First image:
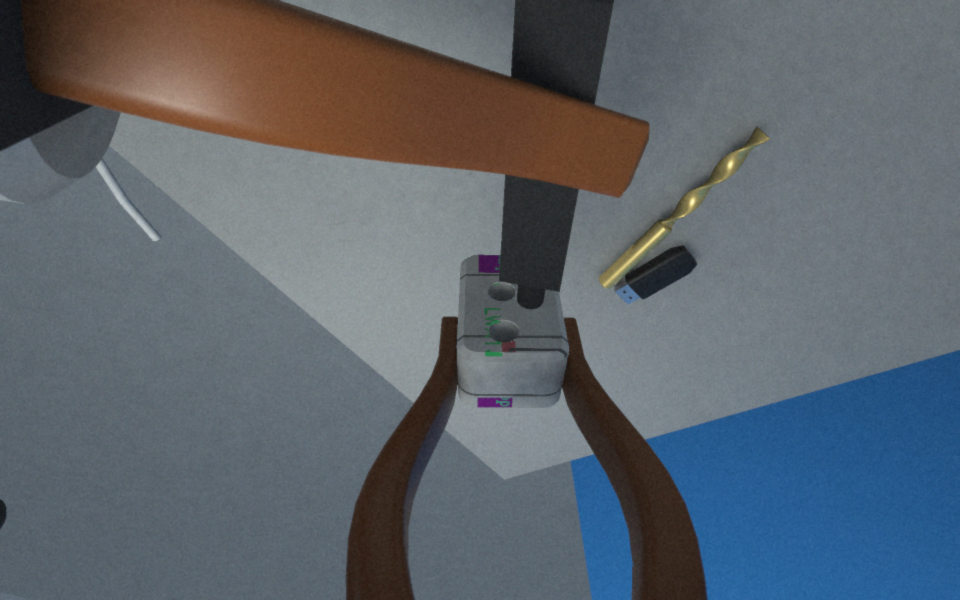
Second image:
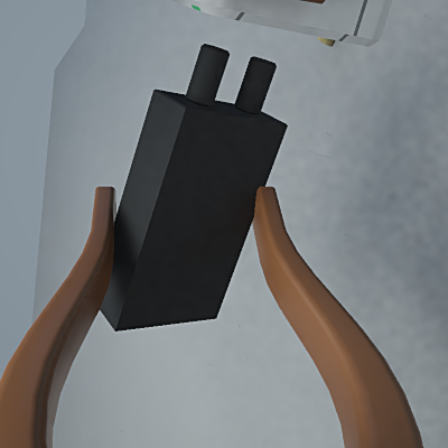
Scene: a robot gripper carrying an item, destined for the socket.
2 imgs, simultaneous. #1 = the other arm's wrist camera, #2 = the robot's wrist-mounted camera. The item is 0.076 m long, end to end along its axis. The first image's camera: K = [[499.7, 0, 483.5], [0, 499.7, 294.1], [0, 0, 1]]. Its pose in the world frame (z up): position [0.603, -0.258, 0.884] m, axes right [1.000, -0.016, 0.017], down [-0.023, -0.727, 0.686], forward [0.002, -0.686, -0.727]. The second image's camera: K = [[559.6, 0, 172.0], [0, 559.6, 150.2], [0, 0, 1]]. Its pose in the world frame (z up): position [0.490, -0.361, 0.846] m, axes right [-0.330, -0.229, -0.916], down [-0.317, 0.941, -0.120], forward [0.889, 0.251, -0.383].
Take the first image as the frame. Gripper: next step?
Swing the item's rear end 5.0° further from the camera, pivoting on its tip. Turn it 13.1° anticlockwise, as seen from its rear end. Move the item 8.4 mm to the left and 4.1 mm nearer to the camera. Then guide it straight in.

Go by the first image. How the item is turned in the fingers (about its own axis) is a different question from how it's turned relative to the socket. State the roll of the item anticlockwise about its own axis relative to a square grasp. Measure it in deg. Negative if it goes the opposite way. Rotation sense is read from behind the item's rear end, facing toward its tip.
-31.2
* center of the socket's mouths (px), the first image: (502, 310)
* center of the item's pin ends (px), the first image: (534, 279)
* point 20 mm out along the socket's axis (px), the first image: (506, 254)
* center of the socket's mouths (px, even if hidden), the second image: (255, 21)
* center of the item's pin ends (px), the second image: (241, 53)
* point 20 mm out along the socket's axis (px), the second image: (234, 103)
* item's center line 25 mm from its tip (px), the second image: (210, 145)
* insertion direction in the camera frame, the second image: [0.21, -0.93, -0.29]
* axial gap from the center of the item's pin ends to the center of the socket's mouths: 9.0 mm
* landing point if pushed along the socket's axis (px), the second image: (250, 18)
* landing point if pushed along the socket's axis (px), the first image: (532, 303)

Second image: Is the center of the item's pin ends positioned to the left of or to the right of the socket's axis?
left

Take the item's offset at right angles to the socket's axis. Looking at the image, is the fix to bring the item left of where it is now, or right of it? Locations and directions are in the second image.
The fix is to bring it right.

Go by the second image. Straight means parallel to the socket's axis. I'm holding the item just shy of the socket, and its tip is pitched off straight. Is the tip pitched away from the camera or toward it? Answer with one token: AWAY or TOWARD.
AWAY

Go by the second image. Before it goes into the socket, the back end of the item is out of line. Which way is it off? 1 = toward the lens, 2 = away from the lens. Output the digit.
1
